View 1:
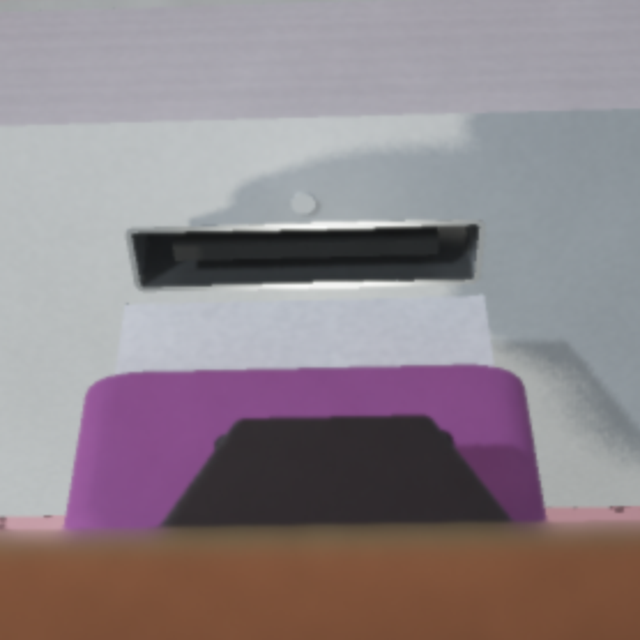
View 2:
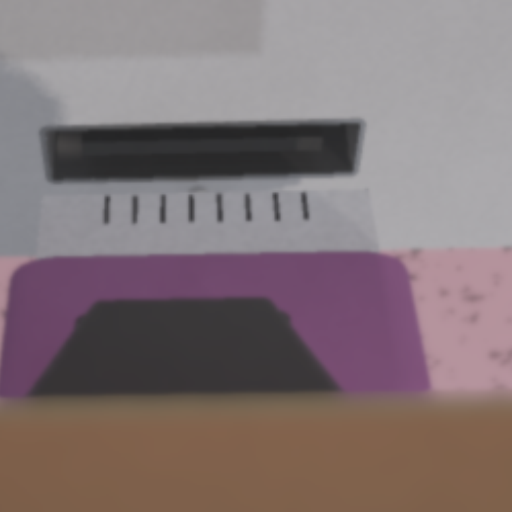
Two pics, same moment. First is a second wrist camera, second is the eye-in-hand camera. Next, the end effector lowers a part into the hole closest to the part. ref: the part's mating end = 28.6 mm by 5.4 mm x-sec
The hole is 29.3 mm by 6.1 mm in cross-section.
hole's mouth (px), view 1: (305, 256)
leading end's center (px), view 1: (304, 322)
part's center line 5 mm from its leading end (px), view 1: (304, 367)
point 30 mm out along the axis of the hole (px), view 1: (304, 541)
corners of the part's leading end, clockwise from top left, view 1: (125, 302), (483, 293), (478, 342), (134, 350)
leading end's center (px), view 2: (204, 212)
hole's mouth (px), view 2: (201, 151)
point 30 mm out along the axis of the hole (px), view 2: (211, 408)
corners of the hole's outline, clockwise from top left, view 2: (44, 130), (360, 122), (353, 172), (51, 179)
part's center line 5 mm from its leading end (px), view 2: (206, 252)
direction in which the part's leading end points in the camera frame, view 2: [0.01, -0.77, 0.63]
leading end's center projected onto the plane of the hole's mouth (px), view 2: (202, 152)
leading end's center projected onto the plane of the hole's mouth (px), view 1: (304, 255)
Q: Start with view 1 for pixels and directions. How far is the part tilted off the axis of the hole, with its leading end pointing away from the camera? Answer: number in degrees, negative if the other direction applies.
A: 0
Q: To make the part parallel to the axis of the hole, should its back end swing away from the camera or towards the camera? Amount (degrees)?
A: 0°
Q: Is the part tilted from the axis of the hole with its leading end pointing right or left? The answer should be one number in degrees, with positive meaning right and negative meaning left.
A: 0
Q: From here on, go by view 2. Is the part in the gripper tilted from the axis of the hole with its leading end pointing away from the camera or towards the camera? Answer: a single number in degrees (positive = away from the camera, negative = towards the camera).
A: 0
